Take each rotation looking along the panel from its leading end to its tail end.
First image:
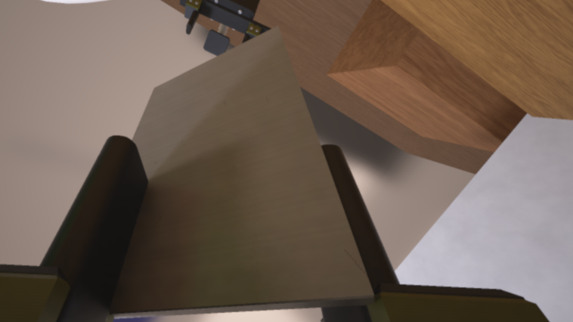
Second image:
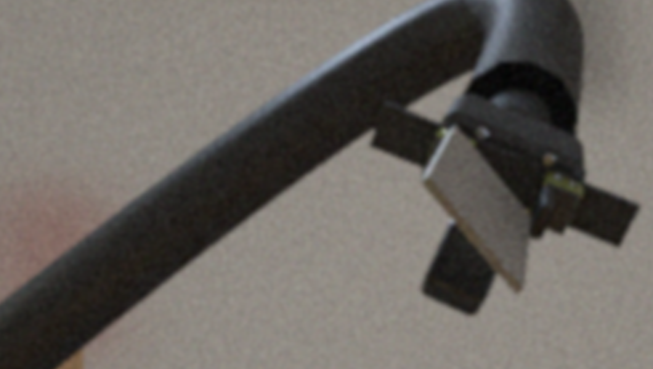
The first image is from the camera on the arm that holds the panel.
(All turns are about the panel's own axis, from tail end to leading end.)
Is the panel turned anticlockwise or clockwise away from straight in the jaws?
Clockwise
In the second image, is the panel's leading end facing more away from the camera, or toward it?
Toward
